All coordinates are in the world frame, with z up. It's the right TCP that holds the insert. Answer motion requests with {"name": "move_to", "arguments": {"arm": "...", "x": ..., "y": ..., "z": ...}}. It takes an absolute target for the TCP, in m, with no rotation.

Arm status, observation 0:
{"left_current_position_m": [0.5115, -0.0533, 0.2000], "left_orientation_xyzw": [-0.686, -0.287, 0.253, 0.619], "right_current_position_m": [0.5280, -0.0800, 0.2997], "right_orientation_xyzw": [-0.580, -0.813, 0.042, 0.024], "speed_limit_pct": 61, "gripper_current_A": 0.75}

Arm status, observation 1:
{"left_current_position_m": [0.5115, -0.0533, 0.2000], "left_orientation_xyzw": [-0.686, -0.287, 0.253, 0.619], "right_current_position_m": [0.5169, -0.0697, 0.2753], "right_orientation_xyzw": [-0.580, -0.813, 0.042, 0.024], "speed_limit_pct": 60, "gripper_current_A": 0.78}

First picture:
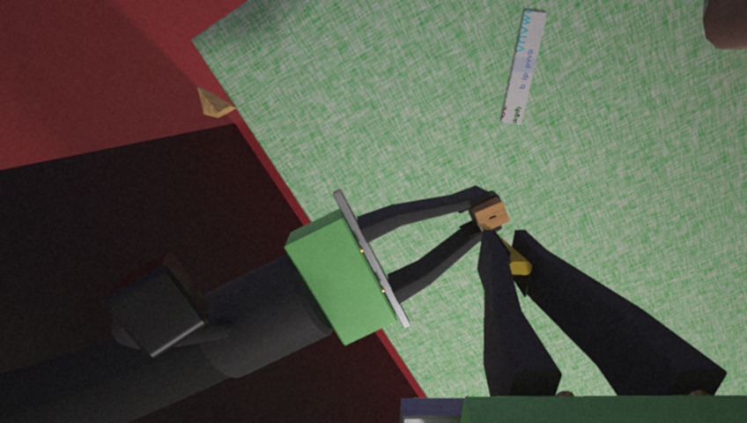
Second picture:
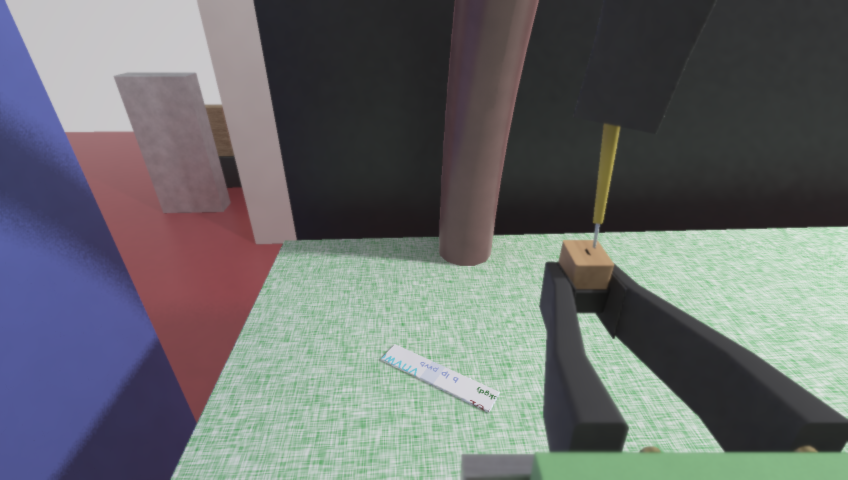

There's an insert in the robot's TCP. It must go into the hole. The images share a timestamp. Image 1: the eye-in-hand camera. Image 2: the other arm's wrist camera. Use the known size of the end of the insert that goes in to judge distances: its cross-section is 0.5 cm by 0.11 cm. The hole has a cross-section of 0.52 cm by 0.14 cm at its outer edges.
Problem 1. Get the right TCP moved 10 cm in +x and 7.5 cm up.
{"name": "move_to", "arguments": {"arm": "right", "x": 0.6169, "y": -0.0697, "z": 0.3503}}
